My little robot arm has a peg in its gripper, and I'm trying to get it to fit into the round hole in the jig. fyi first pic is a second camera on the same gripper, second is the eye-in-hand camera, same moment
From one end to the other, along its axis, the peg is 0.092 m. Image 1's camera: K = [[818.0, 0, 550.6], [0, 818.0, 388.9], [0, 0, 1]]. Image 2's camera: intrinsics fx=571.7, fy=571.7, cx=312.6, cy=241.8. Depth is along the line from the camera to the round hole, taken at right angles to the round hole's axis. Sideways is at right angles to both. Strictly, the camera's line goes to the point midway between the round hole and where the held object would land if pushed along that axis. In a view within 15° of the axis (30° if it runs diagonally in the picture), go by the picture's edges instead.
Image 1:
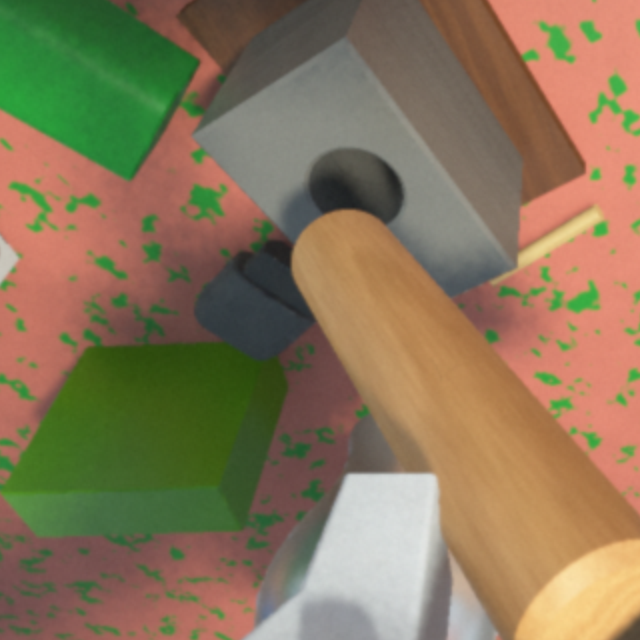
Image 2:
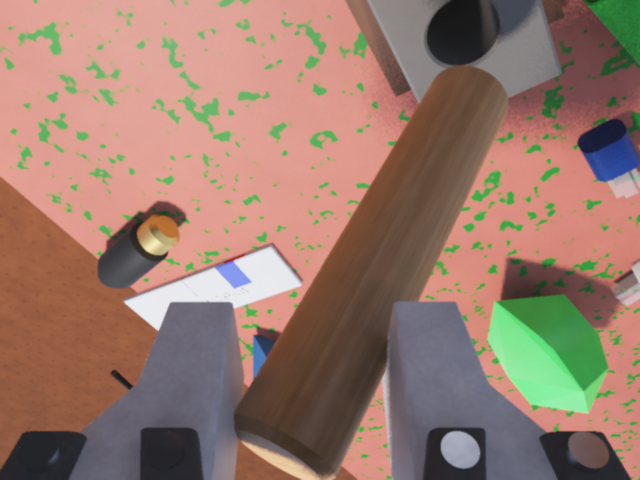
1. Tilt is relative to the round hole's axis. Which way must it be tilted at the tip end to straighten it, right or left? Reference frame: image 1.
right

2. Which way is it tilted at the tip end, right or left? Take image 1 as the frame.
left

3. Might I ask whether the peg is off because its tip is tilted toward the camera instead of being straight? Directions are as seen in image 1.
No

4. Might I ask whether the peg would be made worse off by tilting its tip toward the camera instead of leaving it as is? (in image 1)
No

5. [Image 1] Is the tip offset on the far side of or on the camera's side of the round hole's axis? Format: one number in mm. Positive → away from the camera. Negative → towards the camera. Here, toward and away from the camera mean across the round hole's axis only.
-3.8

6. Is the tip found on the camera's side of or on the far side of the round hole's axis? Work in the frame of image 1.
camera's side
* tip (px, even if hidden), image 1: (343, 257)
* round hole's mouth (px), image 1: (355, 193)
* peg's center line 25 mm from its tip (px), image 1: (387, 319)
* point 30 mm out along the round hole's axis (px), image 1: (327, 285)
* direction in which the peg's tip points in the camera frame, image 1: [-0.46, -0.50, 0.73]
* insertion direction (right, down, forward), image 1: [0.00, -0.71, 0.70]
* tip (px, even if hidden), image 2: (470, 95)
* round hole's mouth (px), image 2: (463, 33)
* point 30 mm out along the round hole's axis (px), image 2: (488, 94)
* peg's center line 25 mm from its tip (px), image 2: (432, 167)
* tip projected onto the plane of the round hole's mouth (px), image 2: (451, 44)
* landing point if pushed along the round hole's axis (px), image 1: (366, 180)

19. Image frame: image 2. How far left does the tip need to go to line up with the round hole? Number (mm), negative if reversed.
-3.8

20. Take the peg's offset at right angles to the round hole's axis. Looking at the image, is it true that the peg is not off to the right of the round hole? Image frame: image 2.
Yes
